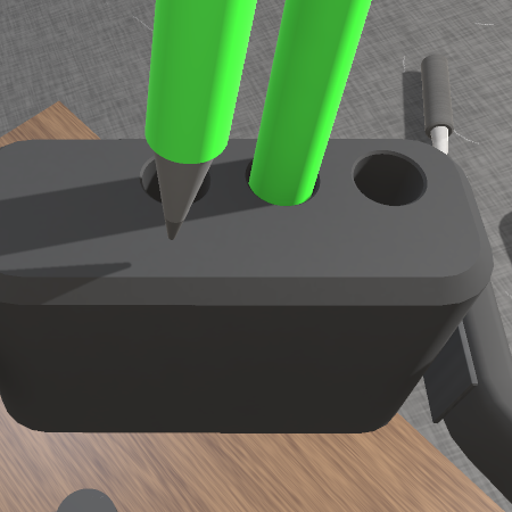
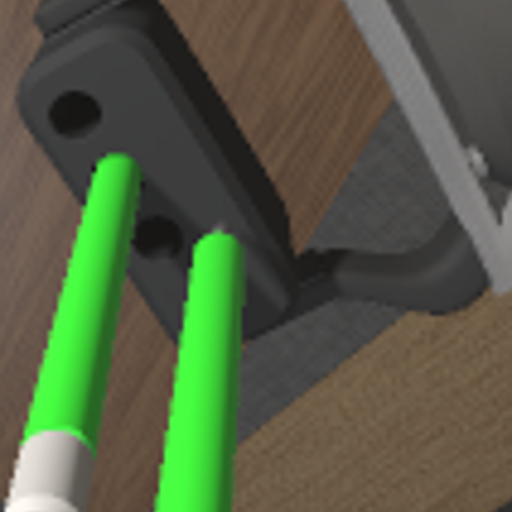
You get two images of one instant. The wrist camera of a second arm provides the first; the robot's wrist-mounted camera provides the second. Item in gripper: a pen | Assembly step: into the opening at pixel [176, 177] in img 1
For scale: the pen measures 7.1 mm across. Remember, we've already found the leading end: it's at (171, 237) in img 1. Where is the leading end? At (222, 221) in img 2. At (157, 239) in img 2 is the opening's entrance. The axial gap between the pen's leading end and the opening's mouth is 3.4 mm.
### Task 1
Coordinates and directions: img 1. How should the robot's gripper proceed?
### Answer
Tilt the pen's rear end 2 deg left, pivoting on its leading end. Shift the pen 10.9 mm to the far side. Then guide it straight in.
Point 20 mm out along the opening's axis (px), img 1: (188, 29)
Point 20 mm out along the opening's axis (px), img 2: (151, 292)
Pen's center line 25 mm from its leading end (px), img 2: (216, 285)
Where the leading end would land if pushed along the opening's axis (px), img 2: (222, 214)
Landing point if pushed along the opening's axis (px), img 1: (169, 256)

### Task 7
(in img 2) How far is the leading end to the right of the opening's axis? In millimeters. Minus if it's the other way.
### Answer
9.7

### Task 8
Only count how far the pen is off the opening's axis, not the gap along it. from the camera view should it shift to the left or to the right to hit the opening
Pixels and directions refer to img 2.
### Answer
to the left
